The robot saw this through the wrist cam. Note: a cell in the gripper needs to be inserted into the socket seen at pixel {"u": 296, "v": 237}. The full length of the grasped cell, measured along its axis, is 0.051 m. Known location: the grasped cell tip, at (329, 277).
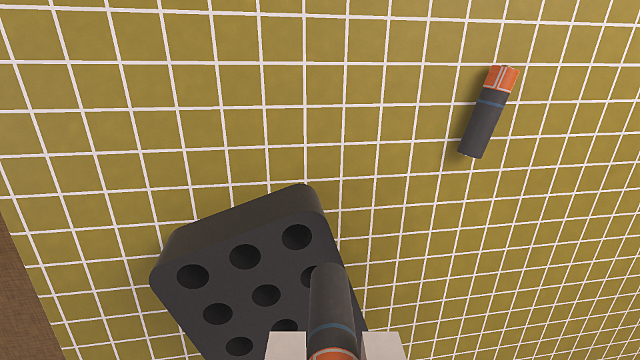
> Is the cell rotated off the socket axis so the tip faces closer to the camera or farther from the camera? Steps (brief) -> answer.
If it were straight, the cell would be seen about 42° from end-on
It's seen about 37° from end-on
Its tail end leans 42 - 37 = 5° closer to the camera, so its tip points farther from the camera
Answer: farther
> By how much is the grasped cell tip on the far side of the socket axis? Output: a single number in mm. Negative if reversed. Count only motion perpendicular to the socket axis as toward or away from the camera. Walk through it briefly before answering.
Tip at (329, 277), socket at (296, 237)
Gap along the axis ≈ 37.9 mm
Pushed straight in, it lands at (314, 226)
Its miss has a component of 6.6 px closer to the camera
Scale that way ≈ 1.71 px/mm
Offset = 6.6 / 1.71 = 3.9 mm
Answer: -3.9
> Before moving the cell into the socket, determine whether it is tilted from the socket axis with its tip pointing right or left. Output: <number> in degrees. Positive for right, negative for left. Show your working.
Tip at (329, 277)
30 mm back along its center line: (332, 342)
If it were straight, that would be at (349, 346)
The difference has a component of 15.8 px left
At about 3.43 px/mm, that's 15.8 / 3.43 = 4.6 mm
Its tail end leans asin(4.6 / 30) = 9° that way, so its tip points right
Answer: +9
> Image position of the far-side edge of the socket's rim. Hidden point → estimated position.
(300, 249)
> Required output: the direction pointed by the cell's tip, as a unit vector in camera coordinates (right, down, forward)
[0.00, -0.33, 0.94]
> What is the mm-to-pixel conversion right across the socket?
2.0
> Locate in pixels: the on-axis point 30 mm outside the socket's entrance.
(304, 277)
